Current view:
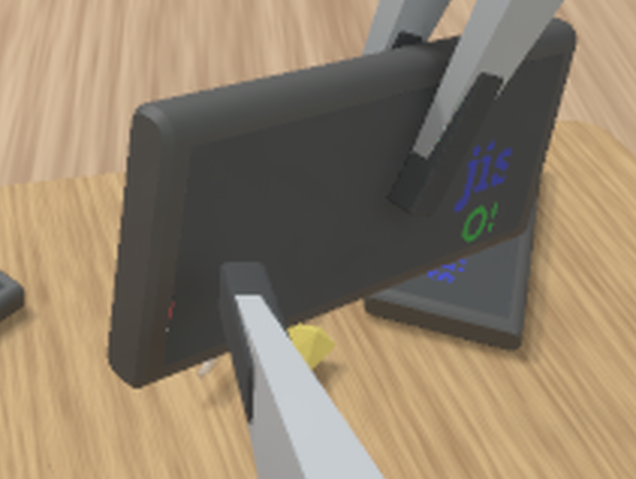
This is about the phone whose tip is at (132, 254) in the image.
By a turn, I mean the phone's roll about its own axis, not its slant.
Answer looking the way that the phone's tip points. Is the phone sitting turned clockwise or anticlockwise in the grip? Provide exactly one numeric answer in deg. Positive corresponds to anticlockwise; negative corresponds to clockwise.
-5
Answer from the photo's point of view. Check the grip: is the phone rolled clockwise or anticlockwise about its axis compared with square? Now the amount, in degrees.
5° anticlockwise
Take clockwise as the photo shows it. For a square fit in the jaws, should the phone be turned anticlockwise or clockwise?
clockwise
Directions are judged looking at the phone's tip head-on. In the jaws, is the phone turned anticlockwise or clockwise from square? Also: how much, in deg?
5° anticlockwise
